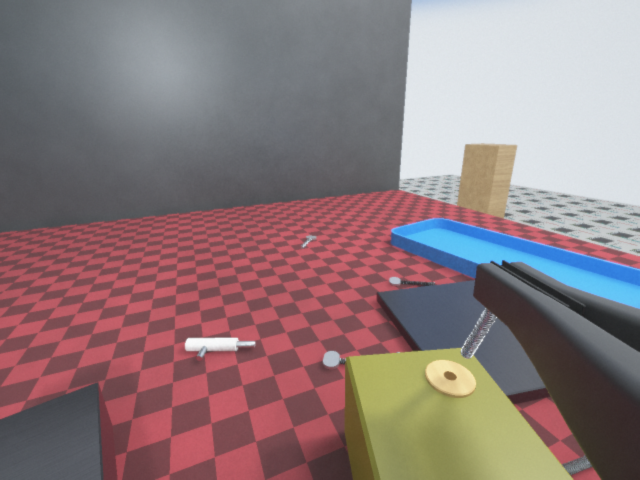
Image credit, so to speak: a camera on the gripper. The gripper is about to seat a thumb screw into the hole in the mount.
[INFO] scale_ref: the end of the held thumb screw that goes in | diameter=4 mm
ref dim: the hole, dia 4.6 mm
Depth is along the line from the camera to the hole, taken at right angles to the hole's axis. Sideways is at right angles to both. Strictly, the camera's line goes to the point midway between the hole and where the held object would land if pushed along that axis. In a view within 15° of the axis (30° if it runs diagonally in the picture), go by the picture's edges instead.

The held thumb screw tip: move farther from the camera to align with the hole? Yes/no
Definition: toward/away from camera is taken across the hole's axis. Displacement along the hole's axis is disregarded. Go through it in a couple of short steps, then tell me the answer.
Lower end at (465, 354), hole at (450, 375)
Gap along the axis ≈ 9.3 mm
Pushed straight in, it lands at (462, 374)
Its miss has a component of 4.9 px farther from the camera
Scale that way ≈ 1.83 px/mm
Offset = 4.9 / 1.83 = 2.7 mm
Answer: No

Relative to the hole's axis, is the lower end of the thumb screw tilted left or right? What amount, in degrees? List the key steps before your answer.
Lower end at (465, 354)
20 mm back along its center line: (485, 321)
If it were straight, that would be at (474, 305)
The difference has a component of 13.0 px right
At about 3.48 px/mm, that's 13.0 / 3.48 = 3.7 mm
Its tail end leans asin(3.7 / 20) = 11° that way, so its lower end points left
Answer: Left, 11°

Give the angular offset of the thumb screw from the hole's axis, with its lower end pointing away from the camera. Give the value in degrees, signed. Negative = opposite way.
19

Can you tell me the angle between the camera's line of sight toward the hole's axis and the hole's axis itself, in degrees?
50°

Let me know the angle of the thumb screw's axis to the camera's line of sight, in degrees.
36°

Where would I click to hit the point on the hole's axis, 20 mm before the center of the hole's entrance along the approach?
(457, 329)

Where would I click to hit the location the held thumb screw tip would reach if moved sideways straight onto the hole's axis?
(453, 355)
